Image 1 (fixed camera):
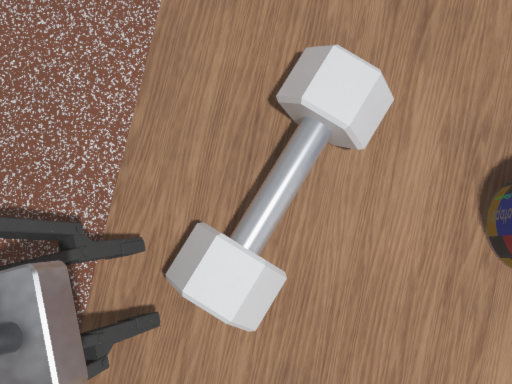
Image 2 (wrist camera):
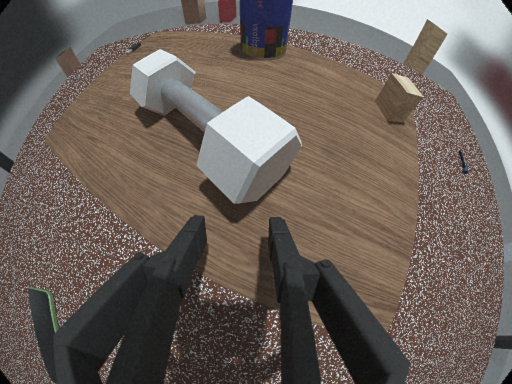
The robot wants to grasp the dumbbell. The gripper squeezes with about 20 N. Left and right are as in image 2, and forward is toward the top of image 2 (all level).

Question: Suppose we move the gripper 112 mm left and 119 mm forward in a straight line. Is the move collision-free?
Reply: No.
